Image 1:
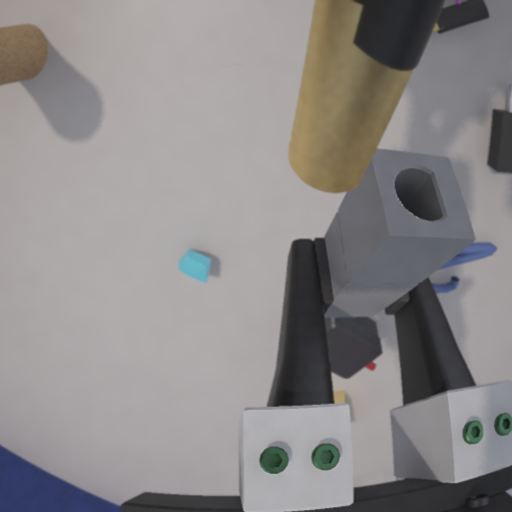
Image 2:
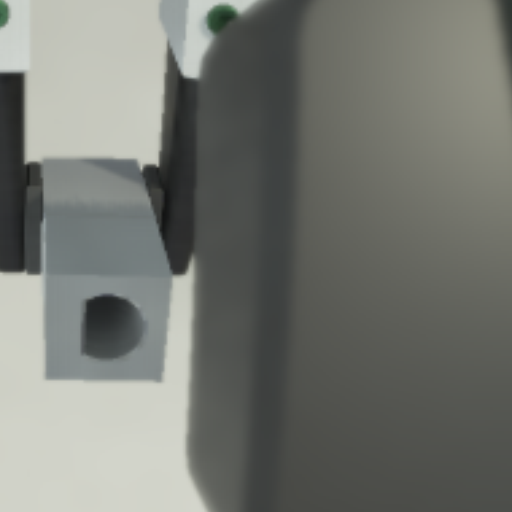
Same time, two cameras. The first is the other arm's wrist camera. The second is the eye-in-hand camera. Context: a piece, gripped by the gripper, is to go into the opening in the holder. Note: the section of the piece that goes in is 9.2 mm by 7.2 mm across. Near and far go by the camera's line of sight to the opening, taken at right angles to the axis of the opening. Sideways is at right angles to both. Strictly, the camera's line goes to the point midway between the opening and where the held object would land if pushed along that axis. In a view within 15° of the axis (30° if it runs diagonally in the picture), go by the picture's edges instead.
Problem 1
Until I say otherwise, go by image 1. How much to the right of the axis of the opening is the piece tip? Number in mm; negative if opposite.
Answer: -12.4
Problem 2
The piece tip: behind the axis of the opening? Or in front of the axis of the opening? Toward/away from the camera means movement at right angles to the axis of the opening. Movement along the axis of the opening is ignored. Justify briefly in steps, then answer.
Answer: Image 1: tip at (327, 160), opening at (423, 191)
Image 2: tip at (266, 349), opening at (107, 329)
Let g be the gap along the axis, d the offset away from image 1's camera, and s the offset to the right in image 1
s ≈ -12.4 mm
In image 1 it looks -4.0 mm out along the axis: 0.72 g + 0.69 d + 0.11 s = -4.0
In image 2 it looks 18.3 mm across the axis (right is positive): -0.73 d - 0.69 s = 18.3
Solving: g = 9.1 mm, d = -13.3 mm
So: In front
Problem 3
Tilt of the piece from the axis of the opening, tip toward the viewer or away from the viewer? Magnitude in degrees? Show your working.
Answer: Tip at (327, 160)
10 mm back along its center line: (350, 92)
If it were straight, that would be at (351, 93)
The difference has a component of 0.3 px toward the viewer
At about 6.58 px/mm, that's 0.3 / 6.58 = 0.0 mm
Its back end leans asin(0.0 / 10) = 0° that way
So: 0°
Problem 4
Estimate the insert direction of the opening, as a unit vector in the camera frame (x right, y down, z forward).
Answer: [0.01, 0.37, 0.93]
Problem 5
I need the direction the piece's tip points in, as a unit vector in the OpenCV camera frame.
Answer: [0.02, 0.37, 0.93]
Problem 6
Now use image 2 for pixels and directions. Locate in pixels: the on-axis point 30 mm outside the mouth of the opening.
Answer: (126, 478)
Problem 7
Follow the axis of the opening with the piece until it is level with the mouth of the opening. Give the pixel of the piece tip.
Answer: (251, 312)
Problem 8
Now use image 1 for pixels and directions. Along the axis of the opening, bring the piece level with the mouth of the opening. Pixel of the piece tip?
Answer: (311, 204)
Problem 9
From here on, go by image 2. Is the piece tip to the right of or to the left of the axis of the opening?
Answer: Right
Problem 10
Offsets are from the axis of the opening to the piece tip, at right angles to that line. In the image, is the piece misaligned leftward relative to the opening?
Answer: No
